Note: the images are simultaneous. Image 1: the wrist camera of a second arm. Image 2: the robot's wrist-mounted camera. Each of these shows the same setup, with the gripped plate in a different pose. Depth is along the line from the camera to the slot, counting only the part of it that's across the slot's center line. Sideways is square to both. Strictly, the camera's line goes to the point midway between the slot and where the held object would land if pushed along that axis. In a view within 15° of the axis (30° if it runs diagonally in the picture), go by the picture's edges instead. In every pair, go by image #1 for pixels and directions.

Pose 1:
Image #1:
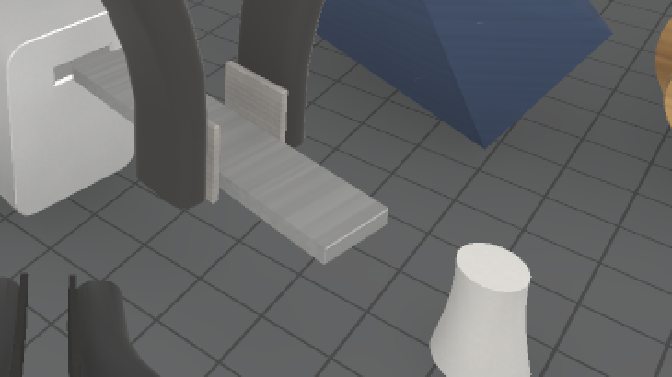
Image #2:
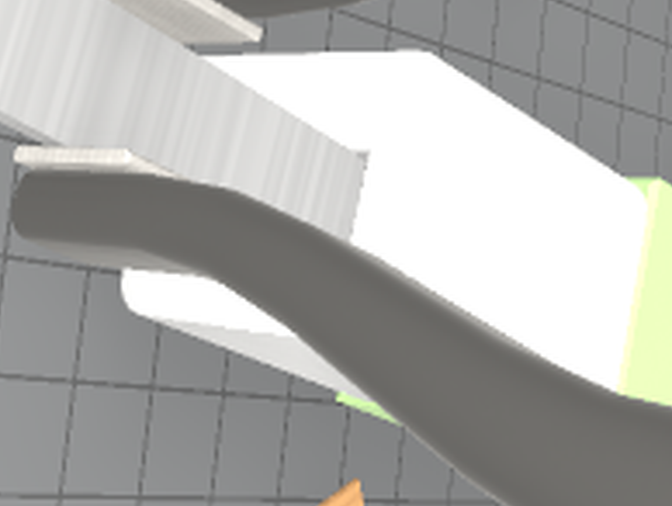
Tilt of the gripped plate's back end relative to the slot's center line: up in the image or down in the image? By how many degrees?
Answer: down, 1°
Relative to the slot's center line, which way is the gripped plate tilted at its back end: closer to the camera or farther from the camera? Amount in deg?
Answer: closer, 2°
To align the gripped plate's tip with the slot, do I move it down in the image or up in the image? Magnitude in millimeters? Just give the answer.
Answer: down, 2.5 mm
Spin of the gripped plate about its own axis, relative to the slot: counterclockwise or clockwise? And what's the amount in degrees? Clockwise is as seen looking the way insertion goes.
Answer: 0°
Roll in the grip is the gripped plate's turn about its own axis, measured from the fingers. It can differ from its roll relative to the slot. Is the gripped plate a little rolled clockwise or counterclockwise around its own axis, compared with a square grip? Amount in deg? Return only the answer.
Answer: 0°
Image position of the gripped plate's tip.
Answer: (100, 61)
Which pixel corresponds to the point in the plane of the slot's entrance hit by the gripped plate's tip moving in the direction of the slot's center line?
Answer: (89, 54)

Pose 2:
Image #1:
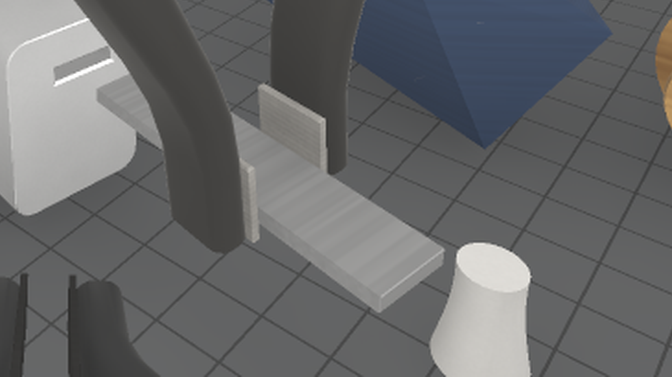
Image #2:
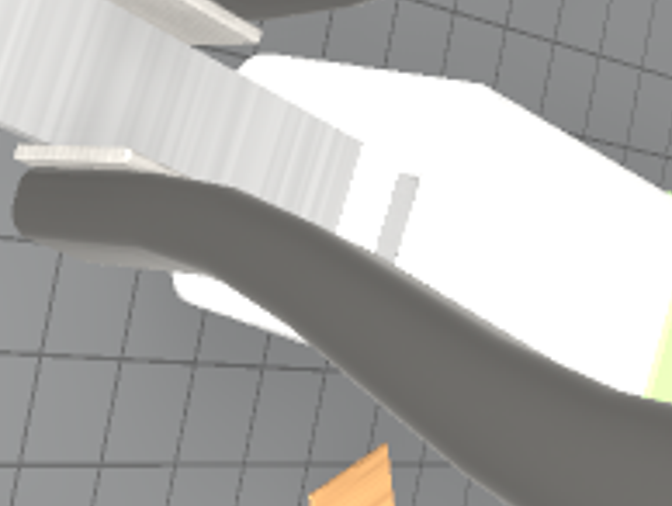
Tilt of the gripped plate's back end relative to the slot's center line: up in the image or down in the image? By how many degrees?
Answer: down, 2°
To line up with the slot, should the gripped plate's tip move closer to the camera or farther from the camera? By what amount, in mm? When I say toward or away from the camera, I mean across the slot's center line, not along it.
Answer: farther, 2.0 mm
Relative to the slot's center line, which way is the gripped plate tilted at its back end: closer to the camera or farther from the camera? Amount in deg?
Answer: closer, 1°
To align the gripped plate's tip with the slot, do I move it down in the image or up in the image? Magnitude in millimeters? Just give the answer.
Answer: down, 1.7 mm
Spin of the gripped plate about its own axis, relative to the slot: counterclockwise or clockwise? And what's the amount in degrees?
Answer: counterclockwise, 2°
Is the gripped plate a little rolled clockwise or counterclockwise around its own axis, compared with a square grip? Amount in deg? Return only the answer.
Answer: clockwise, 6°
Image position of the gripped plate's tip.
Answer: (125, 81)
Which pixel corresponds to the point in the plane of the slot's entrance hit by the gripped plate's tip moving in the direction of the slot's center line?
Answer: (83, 54)

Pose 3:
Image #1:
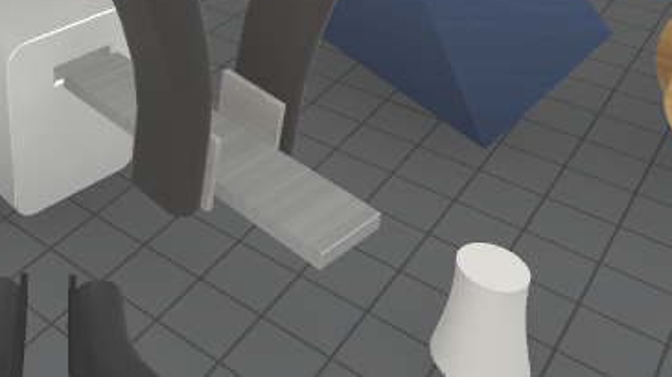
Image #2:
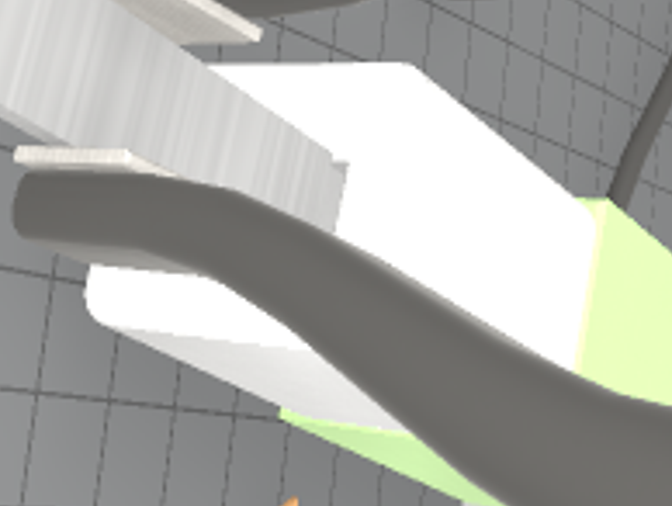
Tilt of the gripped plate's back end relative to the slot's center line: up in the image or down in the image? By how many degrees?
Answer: 0°
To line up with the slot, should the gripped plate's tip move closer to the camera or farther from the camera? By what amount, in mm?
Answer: farther, 0.1 mm
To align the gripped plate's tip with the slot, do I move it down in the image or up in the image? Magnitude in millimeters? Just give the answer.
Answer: up, 0.1 mm
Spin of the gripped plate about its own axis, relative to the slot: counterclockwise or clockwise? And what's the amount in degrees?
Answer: 0°
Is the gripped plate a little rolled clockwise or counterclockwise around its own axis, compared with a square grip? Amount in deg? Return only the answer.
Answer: counterclockwise, 2°
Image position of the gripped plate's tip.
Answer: (90, 68)
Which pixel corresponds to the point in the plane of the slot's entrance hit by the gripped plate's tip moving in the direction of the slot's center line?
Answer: (84, 64)

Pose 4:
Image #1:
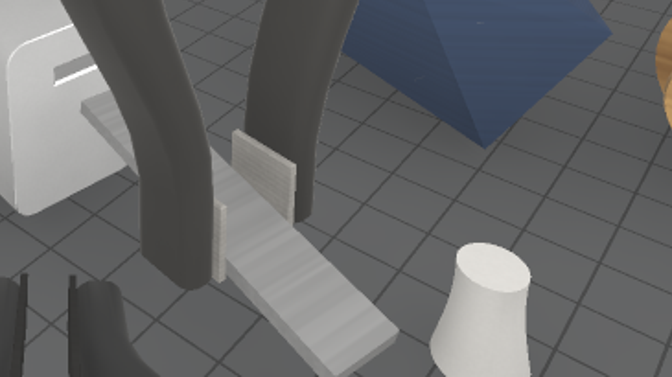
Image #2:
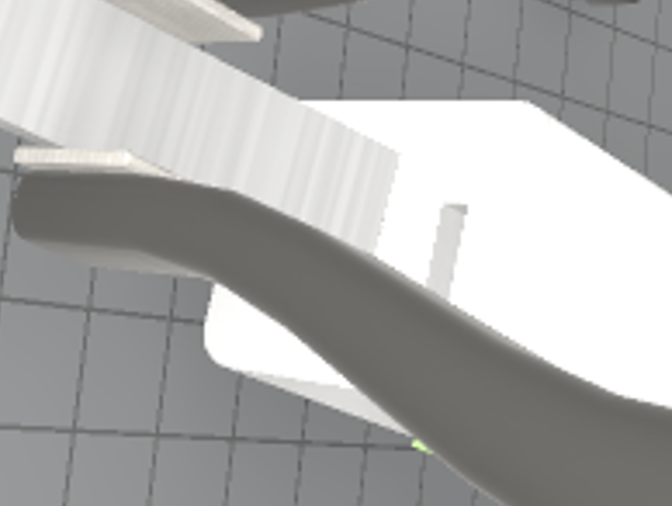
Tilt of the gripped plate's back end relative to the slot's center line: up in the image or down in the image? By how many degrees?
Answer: down, 10°
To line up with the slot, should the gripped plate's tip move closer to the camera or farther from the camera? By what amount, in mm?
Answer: farther, 0.7 mm
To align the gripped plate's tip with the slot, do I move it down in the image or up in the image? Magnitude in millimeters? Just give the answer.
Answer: up, 2.4 mm
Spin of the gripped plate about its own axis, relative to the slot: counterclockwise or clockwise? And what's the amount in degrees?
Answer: clockwise, 1°
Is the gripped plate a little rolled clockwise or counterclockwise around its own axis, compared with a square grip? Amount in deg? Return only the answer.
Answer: 0°
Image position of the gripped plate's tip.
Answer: (109, 94)
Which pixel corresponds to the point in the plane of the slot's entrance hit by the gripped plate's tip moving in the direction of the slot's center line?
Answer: (77, 72)

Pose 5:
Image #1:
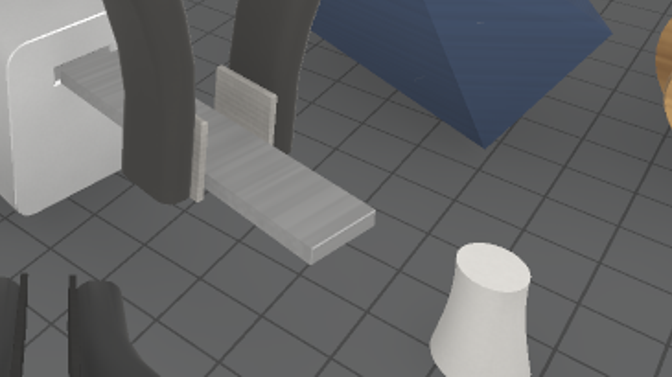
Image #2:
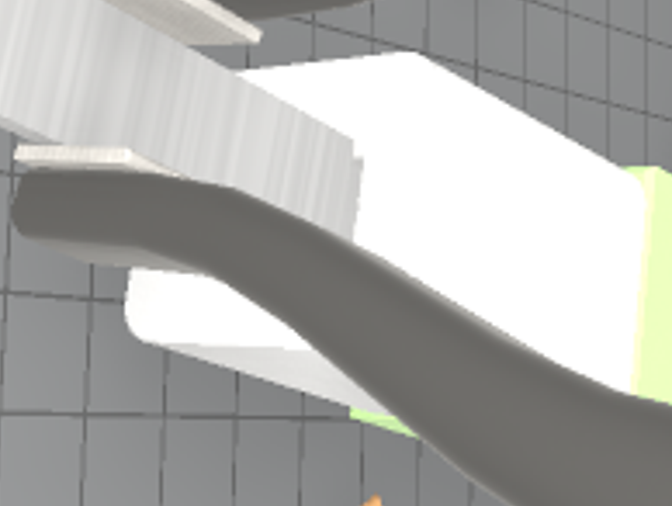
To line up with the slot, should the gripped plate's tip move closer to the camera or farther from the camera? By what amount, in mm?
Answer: farther, 1.7 mm
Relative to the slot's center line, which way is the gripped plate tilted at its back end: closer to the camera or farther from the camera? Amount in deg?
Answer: closer, 2°
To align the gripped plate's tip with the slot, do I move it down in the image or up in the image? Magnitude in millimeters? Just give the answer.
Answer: down, 0.3 mm
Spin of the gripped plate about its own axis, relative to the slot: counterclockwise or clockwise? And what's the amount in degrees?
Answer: clockwise, 1°
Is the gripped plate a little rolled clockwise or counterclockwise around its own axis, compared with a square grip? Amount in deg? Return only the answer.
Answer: counterclockwise, 3°
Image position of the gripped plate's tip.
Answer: (89, 65)
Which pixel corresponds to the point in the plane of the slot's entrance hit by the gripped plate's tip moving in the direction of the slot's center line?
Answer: (80, 60)
